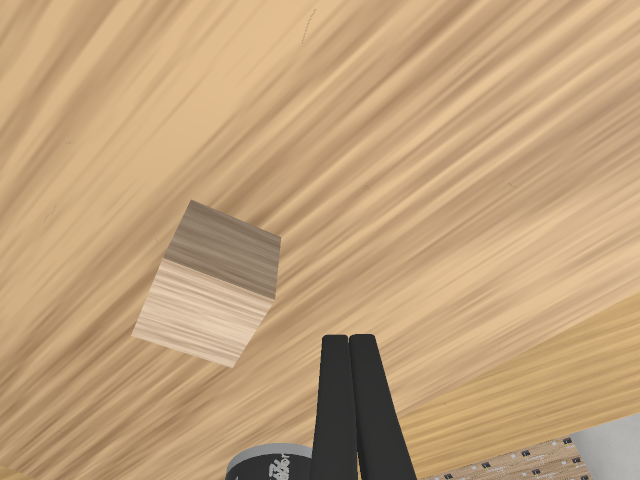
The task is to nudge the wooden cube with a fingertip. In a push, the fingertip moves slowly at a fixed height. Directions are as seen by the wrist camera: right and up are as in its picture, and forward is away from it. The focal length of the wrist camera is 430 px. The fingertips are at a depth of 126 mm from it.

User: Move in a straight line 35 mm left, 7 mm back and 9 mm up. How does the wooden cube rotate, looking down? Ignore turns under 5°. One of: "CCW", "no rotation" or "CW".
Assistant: CW

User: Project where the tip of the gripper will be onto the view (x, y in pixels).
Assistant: (222, 322)
